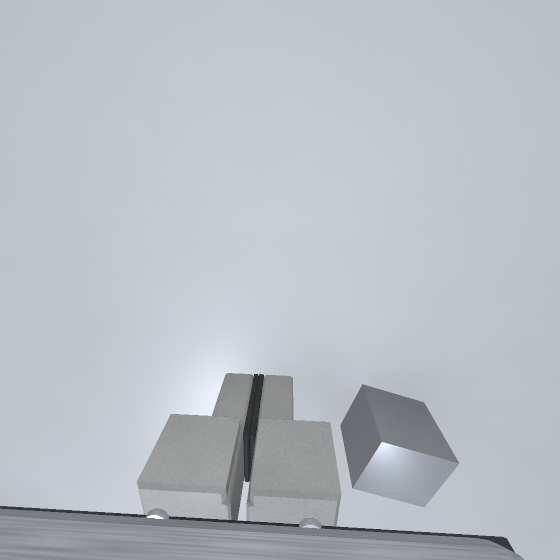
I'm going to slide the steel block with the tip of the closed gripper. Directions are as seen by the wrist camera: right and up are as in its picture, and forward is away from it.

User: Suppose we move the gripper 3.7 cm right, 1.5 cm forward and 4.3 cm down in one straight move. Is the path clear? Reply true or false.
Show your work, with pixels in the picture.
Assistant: Path of the gripper's tip: (259, 394) to (341, 473)
Height above the table: 1.0 cm to 1.0 cm
After 2.5 cm, a finger hits the steel block at (353, 488).
Answer: false
